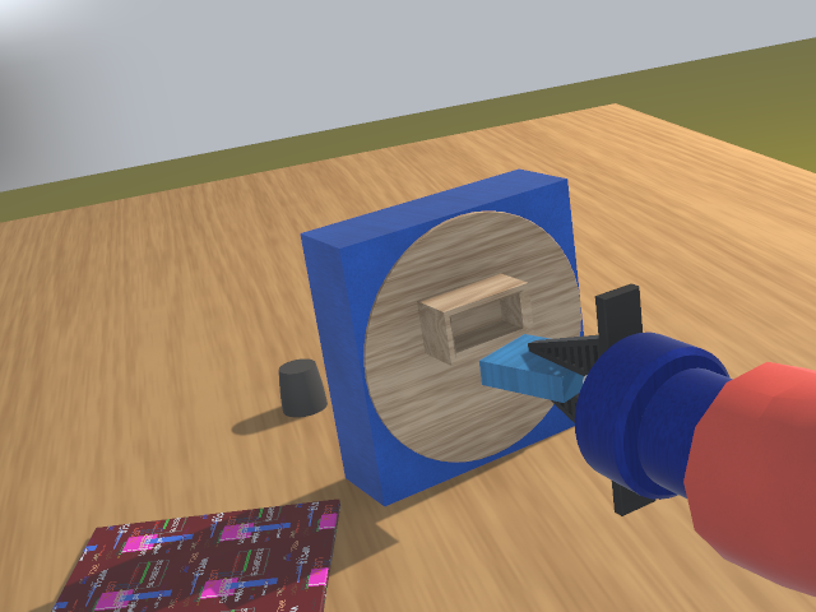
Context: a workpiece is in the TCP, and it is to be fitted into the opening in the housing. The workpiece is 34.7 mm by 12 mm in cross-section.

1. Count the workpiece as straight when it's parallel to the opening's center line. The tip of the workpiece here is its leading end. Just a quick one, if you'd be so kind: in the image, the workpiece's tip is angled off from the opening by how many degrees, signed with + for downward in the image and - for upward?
+10°
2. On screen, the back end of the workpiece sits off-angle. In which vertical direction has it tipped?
Up
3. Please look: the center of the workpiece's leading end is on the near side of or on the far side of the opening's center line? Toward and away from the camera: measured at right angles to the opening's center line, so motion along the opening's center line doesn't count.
near side
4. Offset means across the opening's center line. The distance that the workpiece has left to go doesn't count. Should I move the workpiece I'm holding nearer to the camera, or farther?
I should move it farther.
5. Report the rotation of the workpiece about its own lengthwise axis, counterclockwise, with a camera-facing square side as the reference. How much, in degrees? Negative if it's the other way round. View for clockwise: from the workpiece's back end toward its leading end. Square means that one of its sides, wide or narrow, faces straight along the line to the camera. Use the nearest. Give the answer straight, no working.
28
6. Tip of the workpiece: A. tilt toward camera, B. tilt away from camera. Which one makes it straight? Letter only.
B
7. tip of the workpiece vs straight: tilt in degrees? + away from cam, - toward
-15°
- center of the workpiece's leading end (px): [503, 359]
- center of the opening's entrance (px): [490, 323]
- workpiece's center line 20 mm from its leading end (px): [538, 365]
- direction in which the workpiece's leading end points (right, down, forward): [-0.74, -0.13, 0.66]
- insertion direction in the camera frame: [-0.51, -0.22, 0.83]
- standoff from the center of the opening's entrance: 46.9 mm
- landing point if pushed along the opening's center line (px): [449, 334]
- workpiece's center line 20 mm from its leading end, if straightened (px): [529, 370]
